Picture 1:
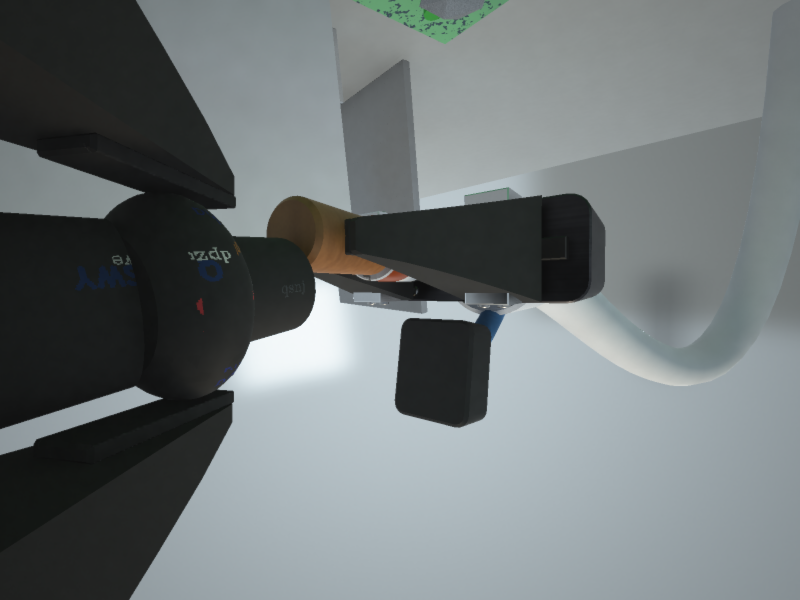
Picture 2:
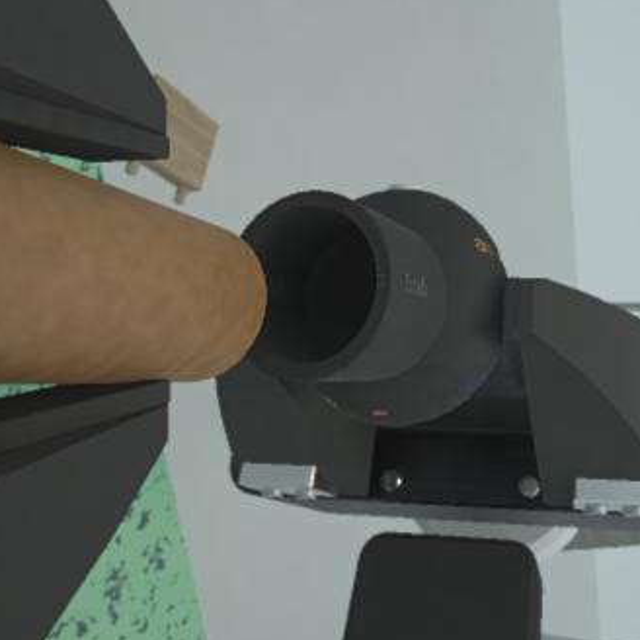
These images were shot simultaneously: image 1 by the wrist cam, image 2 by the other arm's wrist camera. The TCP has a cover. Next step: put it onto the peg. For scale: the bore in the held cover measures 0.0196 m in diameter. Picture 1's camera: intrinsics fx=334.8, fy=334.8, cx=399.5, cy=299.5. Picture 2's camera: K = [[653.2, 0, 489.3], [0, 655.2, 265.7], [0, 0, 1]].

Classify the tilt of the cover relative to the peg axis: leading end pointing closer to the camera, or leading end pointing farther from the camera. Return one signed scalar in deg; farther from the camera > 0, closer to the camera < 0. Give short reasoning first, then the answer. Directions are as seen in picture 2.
Leading end at (303, 283)
50 mm back along its center line: (445, 315)
If it were straight, that would be at (422, 319)
The difference has a component of 21.6 px closer to the camera
At about 4.92 px/mm, that's 21.6 / 4.92 = 4.4 mm
Its tail end leans asin(4.4 / 50) = 5° that way, so its leading end points farther from the camera
So: +5
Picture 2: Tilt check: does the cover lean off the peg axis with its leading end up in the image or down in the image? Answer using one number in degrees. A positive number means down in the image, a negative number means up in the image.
+2
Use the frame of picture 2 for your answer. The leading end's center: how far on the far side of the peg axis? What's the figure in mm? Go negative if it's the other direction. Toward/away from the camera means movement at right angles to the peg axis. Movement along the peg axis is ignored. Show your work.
Picture 2: leading end at (303, 283), peg at (200, 303)
Picture 1: leading end at (280, 284), peg at (290, 233)
Let g be the gap along the axis, d the offset away from picture 2's camera, and s the offset downward in picture 2
s ≈ -5.1 mm
In picture 2 it looks 10.8 mm out along the axis: 0.58 g - 0.81 d - 0.04 s = 10.8
In picture 1 it looks 0.7 mm out along the axis: 0.71 g + 0.29 d - 0.65 s = 0.7
Solving: g = 1.3 mm, d = -12.2 mm
So: -12.2
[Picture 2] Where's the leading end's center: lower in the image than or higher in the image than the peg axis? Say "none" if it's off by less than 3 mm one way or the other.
Higher
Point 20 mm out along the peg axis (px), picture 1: (215, 219)
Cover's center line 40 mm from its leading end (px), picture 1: (74, 310)
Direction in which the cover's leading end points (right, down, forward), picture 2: [-0.28, -0.15, -0.95]
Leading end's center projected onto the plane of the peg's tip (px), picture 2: (299, 282)
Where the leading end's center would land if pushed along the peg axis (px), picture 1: (284, 284)
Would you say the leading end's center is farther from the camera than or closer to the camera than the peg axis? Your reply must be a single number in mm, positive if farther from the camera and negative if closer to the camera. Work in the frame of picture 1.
+1.1
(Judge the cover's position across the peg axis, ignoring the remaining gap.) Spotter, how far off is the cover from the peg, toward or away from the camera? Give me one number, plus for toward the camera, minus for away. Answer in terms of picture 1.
-1.1 mm
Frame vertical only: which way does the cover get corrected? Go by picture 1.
Toward the top
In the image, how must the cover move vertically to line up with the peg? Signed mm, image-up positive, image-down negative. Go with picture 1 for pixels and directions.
+13.2 mm
